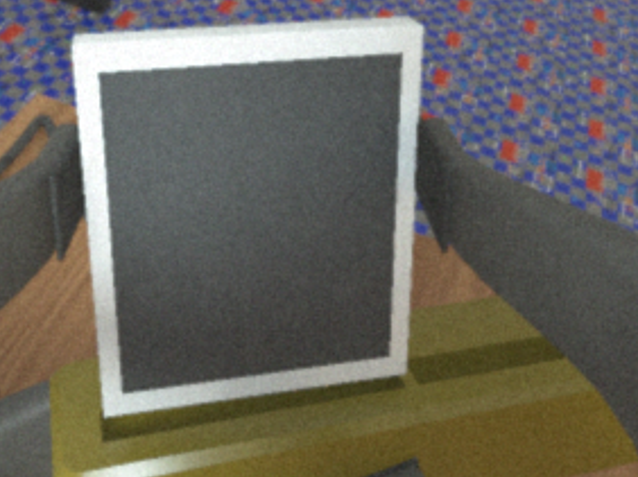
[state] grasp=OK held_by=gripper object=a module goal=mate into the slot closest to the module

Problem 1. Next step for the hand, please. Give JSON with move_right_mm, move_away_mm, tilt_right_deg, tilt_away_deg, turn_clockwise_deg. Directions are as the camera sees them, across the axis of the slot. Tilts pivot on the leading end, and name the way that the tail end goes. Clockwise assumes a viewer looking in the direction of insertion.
{"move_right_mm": 0.1, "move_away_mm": -1.7, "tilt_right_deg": 2, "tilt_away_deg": -1, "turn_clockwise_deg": -5}

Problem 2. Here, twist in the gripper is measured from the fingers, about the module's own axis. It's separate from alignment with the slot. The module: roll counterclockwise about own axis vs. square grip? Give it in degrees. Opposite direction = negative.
10
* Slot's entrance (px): (257, 399)
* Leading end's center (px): (257, 383)
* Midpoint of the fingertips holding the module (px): (253, 153)
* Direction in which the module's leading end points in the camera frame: [0.01, 0.95, 0.30]
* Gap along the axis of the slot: 2.5 mm
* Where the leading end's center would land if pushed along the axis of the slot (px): (257, 393)
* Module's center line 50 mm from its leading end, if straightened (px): (263, 166)
